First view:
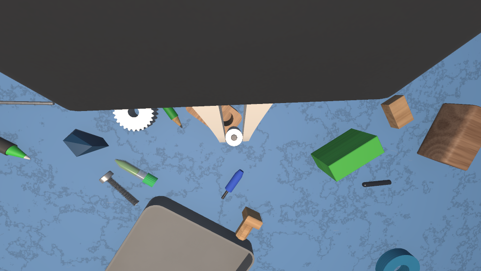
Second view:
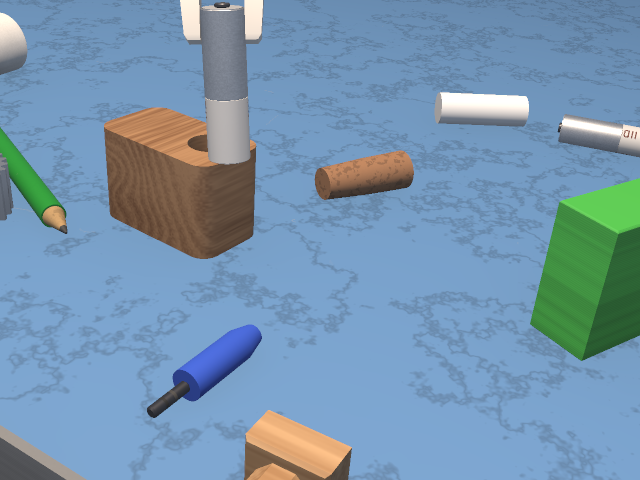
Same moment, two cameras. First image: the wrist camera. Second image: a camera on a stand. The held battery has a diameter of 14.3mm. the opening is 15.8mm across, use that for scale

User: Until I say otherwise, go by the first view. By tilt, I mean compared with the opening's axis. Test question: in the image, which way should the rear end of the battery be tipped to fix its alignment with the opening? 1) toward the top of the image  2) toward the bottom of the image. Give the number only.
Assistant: 2
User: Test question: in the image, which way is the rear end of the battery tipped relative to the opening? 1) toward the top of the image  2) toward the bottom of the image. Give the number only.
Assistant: 1
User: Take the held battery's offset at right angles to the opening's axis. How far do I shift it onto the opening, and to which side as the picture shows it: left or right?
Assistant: 8.2 mm to the left
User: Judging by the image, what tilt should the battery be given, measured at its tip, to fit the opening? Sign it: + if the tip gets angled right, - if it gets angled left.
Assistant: -4°
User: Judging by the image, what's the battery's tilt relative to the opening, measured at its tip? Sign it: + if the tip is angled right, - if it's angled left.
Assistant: 4°
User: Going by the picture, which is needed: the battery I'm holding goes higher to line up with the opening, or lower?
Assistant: higher
